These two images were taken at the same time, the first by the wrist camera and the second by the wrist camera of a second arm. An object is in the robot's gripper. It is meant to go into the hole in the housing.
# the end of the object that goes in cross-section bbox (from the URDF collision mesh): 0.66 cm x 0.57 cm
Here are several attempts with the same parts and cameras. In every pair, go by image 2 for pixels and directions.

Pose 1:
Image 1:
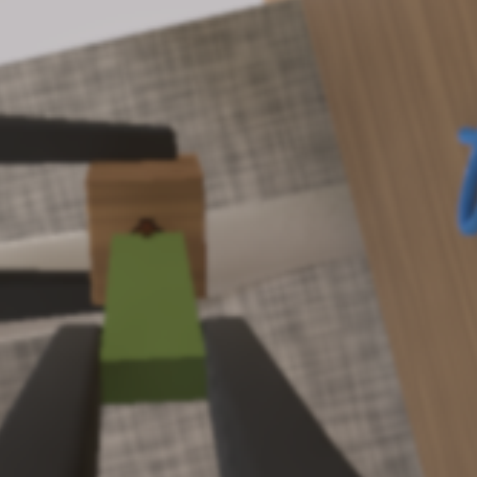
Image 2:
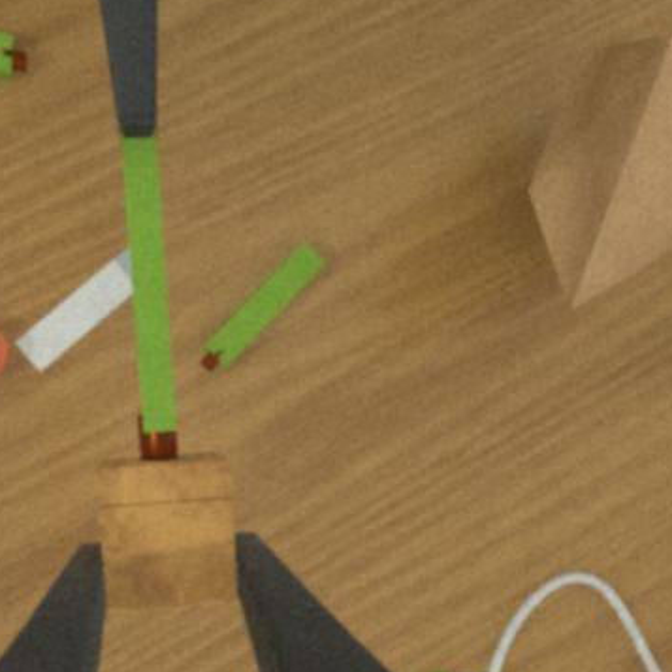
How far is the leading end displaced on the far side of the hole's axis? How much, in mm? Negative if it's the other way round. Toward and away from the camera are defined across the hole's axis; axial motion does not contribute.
0.0
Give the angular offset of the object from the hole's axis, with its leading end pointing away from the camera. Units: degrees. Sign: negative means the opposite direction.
0
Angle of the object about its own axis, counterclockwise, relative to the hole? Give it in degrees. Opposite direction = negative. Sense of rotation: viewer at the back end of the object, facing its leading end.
0
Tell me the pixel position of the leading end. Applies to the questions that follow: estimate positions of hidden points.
(162, 458)
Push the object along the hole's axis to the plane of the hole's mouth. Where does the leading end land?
(162, 459)

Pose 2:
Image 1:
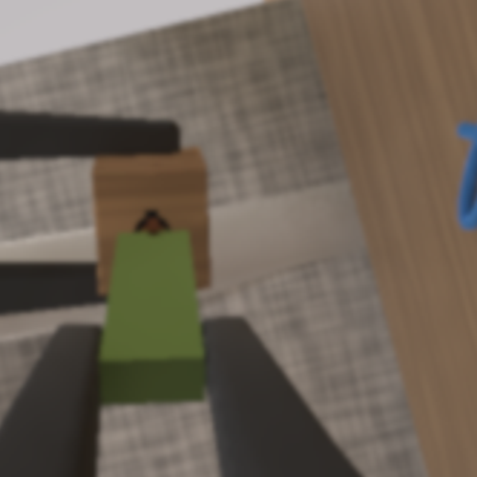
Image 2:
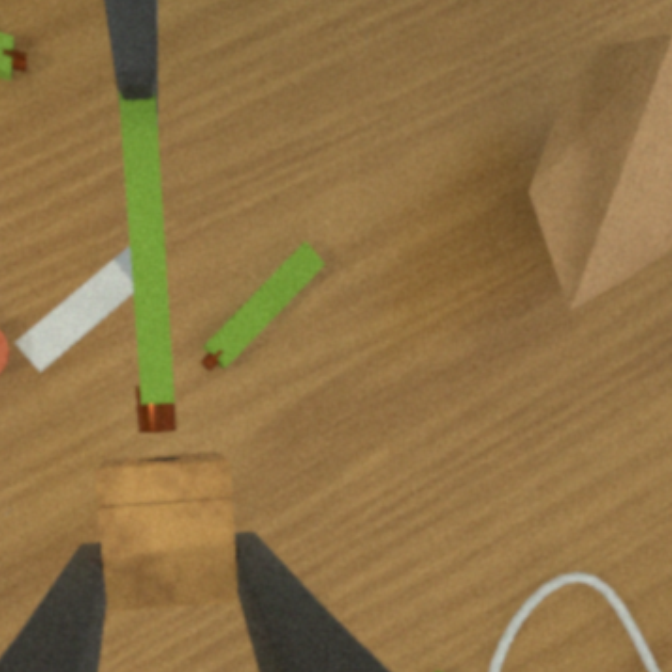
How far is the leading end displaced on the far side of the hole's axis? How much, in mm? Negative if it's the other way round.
0.2
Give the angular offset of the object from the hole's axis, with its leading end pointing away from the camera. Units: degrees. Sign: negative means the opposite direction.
1
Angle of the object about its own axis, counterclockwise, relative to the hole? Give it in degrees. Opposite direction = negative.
0
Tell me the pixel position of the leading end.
(160, 431)
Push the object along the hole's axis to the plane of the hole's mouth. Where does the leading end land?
(162, 459)

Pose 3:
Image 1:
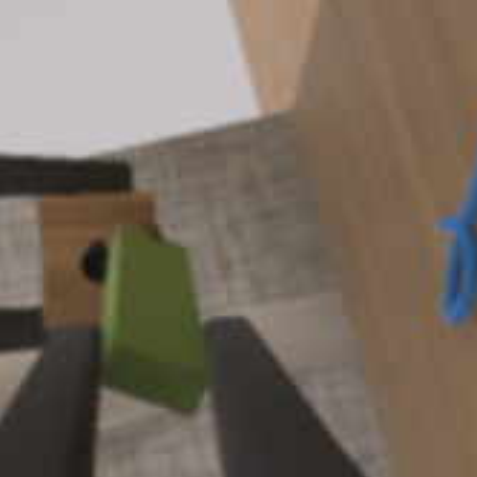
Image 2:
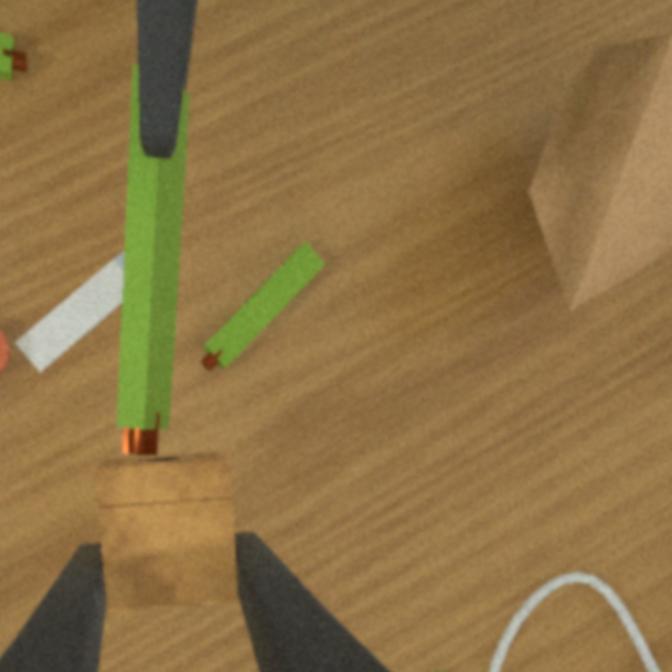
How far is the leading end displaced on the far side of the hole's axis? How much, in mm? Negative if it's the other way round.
8.6
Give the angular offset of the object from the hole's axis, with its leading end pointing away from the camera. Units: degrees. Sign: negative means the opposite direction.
0
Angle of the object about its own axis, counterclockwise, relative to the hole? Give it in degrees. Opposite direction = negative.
-24
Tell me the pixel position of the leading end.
(142, 454)
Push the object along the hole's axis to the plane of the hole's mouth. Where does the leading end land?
(142, 457)

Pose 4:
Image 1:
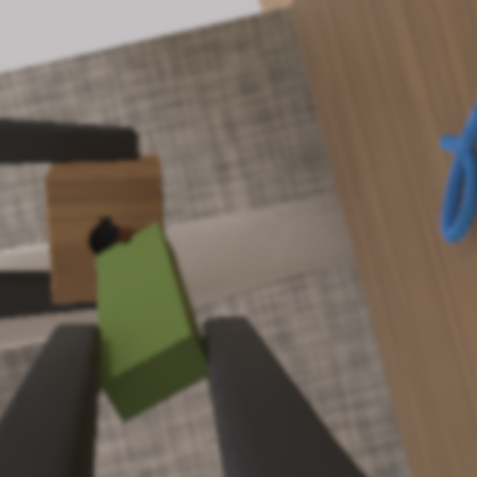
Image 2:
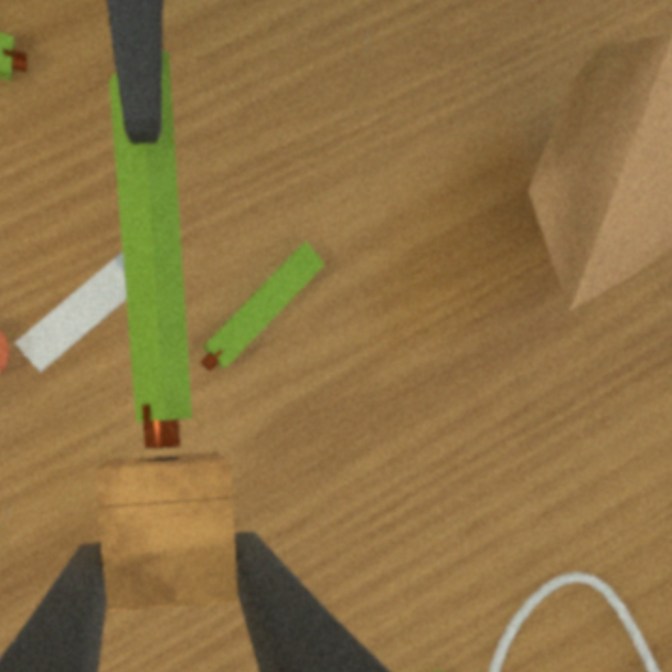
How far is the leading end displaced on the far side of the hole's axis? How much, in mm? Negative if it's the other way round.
4.7
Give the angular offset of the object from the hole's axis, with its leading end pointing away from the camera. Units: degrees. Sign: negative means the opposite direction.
-2
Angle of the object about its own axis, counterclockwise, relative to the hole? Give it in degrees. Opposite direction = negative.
27
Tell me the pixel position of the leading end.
(165, 448)
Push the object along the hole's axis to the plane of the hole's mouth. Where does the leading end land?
(165, 457)

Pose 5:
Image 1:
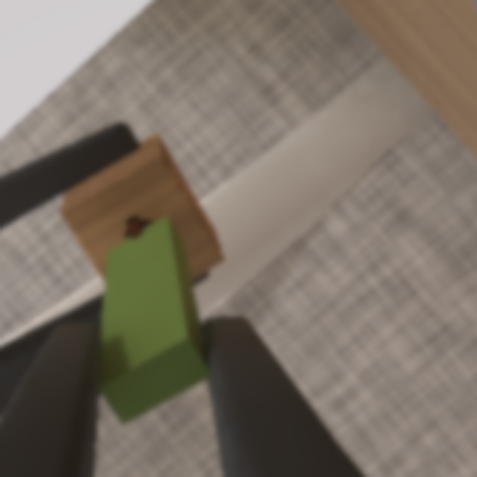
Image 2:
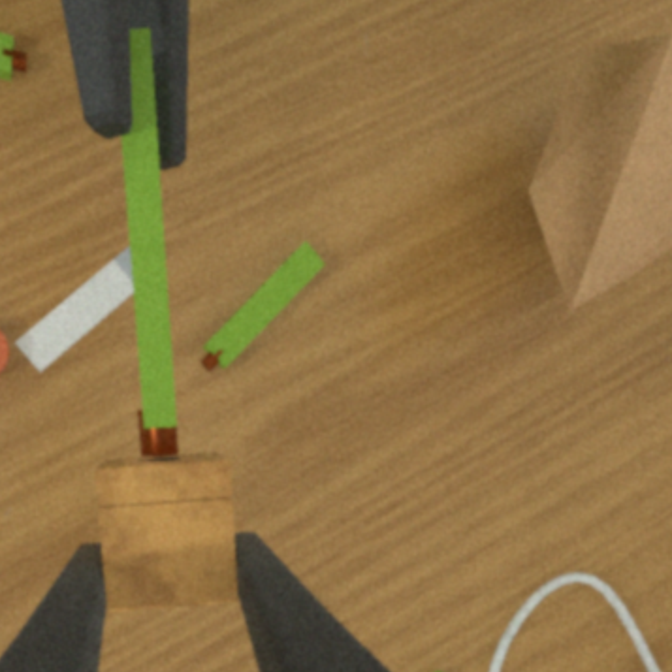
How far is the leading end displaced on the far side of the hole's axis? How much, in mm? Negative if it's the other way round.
0.2
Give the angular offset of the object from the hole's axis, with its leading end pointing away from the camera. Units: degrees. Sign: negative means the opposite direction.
0
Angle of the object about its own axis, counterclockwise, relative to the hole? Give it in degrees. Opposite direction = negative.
0
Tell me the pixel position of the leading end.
(162, 454)
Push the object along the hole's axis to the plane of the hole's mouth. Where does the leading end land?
(162, 459)
